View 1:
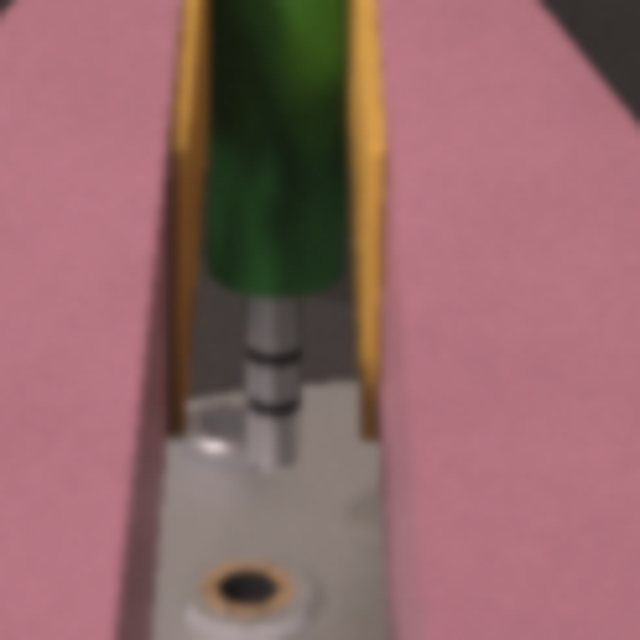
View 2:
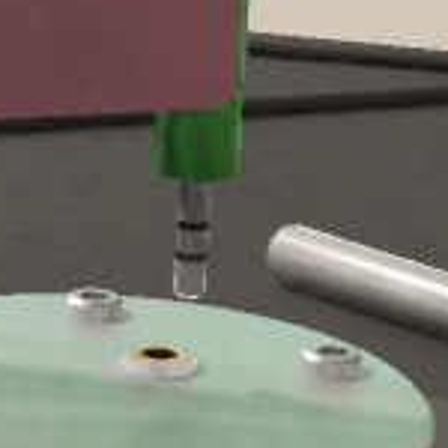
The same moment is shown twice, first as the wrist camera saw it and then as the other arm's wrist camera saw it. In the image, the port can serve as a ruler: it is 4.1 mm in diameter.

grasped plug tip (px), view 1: (272, 461)
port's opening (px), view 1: (247, 588)
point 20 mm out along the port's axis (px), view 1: (251, 306)
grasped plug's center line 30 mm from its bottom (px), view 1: (279, 31)
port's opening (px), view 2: (159, 354)
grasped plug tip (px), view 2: (188, 295)
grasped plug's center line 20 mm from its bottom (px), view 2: (199, 116)
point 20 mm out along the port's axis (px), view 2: (168, 179)
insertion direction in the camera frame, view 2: [-0.05, 0.95, 0.30]
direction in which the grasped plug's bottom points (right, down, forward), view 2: [-0.05, 0.95, 0.30]
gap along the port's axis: 7.4 mm
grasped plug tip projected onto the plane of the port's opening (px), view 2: (185, 359)
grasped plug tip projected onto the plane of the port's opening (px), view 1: (271, 563)
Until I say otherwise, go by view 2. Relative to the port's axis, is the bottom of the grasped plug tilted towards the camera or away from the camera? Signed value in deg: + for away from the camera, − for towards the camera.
0
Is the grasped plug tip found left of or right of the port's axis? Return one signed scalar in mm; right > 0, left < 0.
2.9
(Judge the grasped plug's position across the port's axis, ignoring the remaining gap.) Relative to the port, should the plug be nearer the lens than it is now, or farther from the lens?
Farther
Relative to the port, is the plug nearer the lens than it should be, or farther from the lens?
Nearer
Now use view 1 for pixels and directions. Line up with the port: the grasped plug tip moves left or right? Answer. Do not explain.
left
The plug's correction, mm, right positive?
-1.5 mm
